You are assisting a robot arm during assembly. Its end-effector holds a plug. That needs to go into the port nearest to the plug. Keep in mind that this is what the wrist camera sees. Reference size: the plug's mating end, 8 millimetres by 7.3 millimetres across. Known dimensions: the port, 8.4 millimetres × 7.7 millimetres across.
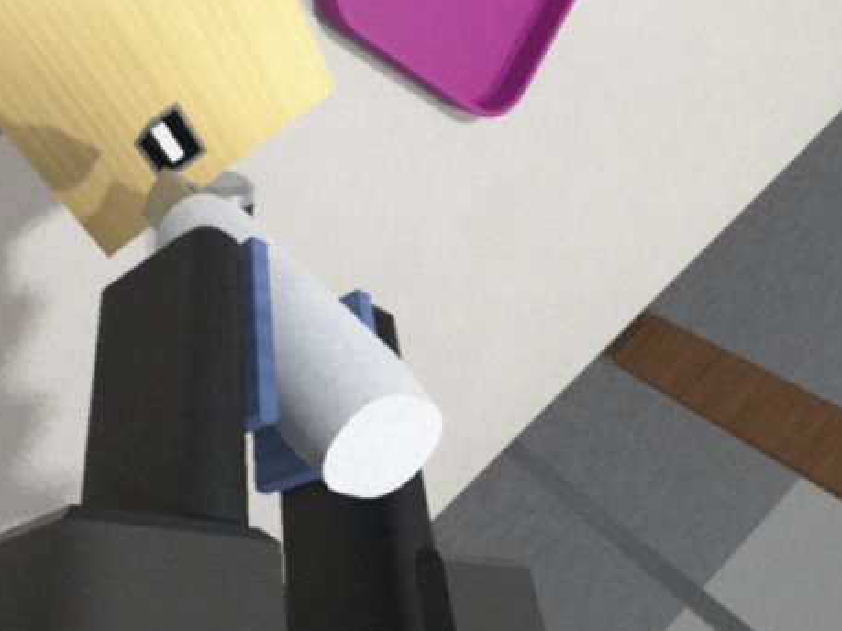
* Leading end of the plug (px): [173, 201]
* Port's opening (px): [169, 143]
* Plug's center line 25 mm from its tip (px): [249, 290]
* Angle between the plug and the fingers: 34.6 deg
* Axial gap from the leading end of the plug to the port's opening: 15.5 mm
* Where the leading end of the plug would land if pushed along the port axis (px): [138, 168]
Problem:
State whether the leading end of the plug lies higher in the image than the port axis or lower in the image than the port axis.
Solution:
Lower
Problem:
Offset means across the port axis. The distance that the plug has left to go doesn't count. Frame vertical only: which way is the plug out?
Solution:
Toward the bottom
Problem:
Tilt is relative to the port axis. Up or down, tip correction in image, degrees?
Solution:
Down 3.7°
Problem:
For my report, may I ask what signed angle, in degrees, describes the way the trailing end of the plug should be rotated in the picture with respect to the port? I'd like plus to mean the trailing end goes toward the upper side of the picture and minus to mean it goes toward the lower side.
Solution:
+3.7°
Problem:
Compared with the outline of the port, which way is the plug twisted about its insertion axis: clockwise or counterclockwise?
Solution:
It's twisted counterclockwise.
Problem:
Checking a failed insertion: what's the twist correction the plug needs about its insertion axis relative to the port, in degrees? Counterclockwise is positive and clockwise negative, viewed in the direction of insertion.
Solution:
-25.1°
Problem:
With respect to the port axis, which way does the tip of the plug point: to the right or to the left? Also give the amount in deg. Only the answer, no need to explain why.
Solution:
0.9 deg right
